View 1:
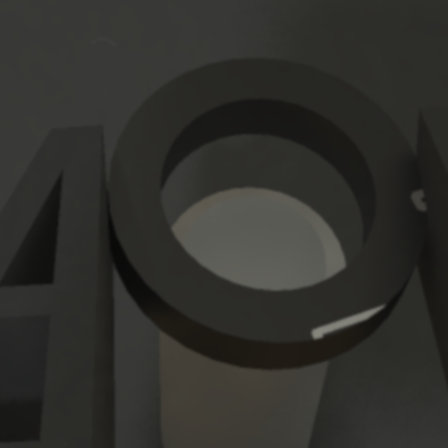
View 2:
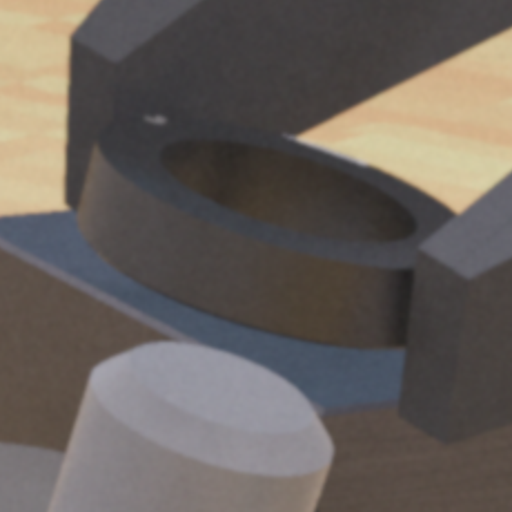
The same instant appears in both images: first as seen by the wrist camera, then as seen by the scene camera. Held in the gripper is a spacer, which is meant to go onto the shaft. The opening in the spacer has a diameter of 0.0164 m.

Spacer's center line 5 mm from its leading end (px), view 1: [267, 192]
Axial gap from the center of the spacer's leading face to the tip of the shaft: 8 mm

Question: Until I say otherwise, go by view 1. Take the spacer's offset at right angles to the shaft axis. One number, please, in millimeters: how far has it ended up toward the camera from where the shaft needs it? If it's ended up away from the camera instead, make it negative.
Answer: +1 mm

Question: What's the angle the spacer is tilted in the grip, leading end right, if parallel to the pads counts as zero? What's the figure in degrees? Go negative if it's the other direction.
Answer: -5
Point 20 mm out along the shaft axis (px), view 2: [318, 93]
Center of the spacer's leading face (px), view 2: [266, 271]
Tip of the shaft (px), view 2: [221, 387]
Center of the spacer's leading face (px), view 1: [260, 223]
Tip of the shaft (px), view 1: [253, 259]
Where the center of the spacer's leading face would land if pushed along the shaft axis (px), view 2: [228, 385]
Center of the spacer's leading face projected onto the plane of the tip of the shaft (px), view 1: [254, 268]
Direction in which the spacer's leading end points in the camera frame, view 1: [-0.05, 0.61, 0.79]
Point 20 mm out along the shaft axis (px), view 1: [268, 134]

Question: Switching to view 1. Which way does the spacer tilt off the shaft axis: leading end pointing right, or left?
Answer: Left
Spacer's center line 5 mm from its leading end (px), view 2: [287, 196]
